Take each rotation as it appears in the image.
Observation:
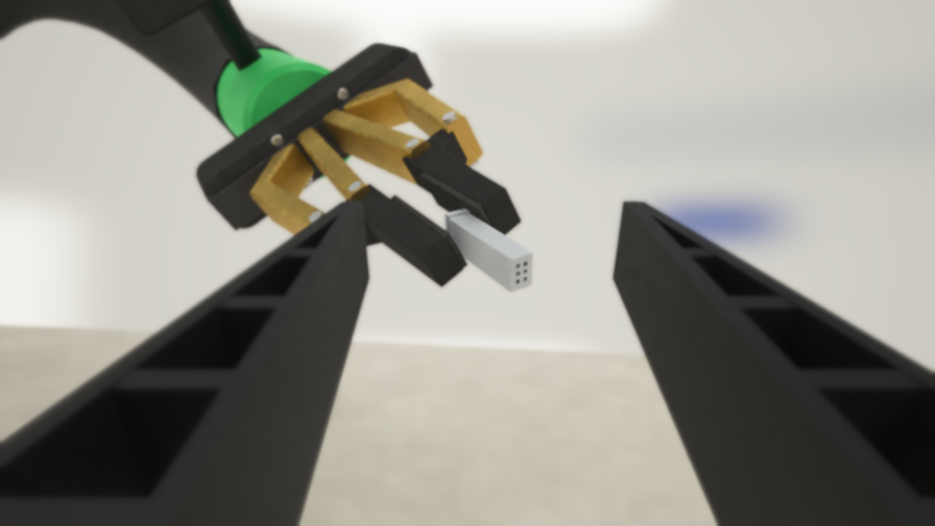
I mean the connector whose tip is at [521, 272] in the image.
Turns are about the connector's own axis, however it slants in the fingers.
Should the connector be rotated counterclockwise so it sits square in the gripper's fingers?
Yes
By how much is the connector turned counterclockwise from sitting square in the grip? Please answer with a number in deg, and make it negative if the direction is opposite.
-27
